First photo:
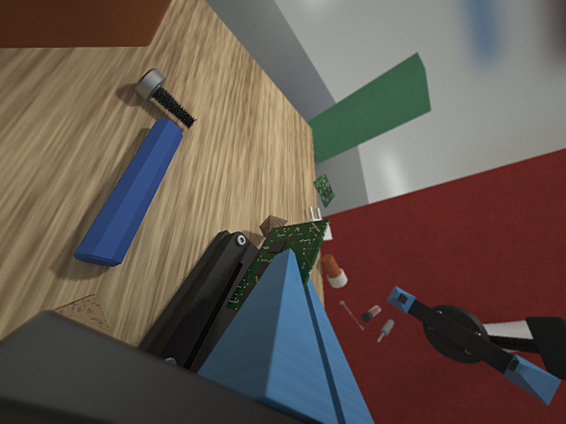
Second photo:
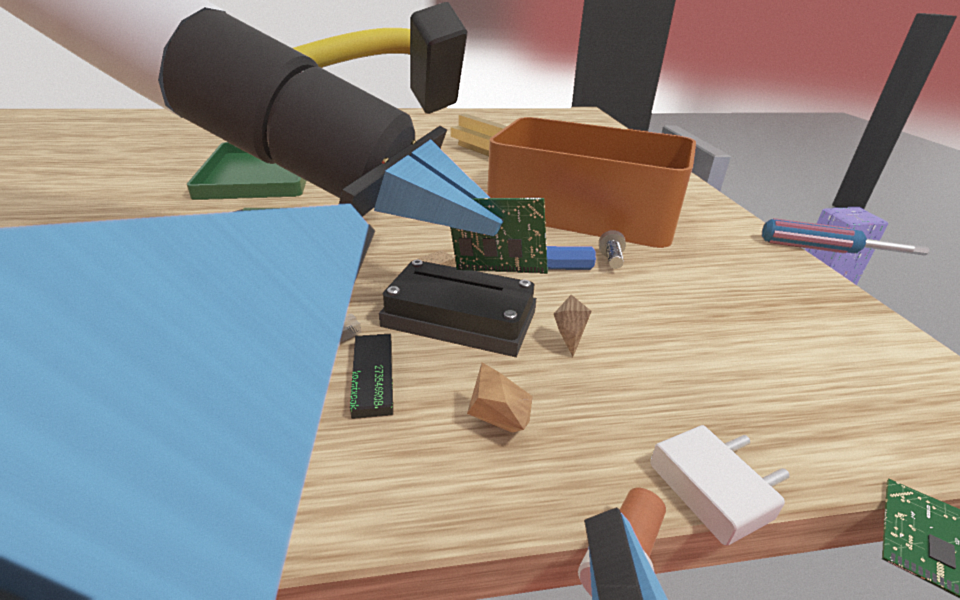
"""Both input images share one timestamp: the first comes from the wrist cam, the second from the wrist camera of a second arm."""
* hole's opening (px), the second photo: (457, 280)
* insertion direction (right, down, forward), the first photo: [-0.77, 0.25, 0.59]
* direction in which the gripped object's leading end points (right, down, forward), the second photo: [0.11, 0.86, 0.50]
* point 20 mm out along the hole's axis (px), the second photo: (457, 249)
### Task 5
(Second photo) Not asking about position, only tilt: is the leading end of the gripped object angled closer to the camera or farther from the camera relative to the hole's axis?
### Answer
closer
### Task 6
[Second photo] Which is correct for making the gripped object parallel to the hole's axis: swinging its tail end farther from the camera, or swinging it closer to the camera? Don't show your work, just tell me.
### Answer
closer
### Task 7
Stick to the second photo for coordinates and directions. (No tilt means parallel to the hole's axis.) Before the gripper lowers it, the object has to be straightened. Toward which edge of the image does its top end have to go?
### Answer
Right
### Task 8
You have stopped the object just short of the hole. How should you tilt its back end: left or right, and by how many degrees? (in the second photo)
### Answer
Right, 8°
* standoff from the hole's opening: 11.1 mm
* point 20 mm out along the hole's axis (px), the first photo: (243, 307)
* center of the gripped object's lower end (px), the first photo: (252, 262)
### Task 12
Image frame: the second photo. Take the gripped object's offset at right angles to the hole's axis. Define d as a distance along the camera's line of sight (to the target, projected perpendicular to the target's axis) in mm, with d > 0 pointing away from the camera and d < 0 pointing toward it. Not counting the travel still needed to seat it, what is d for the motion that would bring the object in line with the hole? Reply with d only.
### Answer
7.1
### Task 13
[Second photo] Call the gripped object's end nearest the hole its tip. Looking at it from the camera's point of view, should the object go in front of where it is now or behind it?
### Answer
behind
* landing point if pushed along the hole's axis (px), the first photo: (239, 265)
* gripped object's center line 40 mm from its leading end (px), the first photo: (308, 263)
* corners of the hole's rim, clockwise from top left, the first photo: (239, 261), (243, 264), (189, 371), (182, 368)
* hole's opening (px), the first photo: (218, 306)
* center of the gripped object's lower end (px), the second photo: (501, 271)
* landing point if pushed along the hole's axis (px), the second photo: (500, 288)
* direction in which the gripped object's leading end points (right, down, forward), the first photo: [-0.71, 0.15, 0.69]
